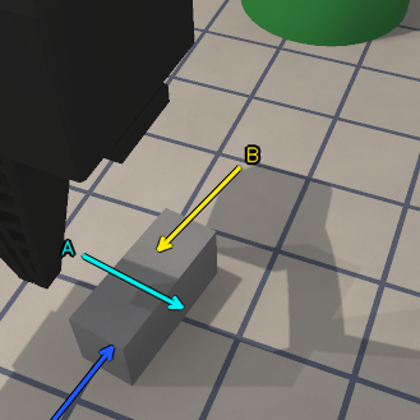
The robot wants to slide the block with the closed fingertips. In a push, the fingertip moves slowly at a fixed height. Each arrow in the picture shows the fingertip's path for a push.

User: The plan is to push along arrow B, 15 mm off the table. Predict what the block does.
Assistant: It slides, and turns counterclockwise by about 10° (seen from above).
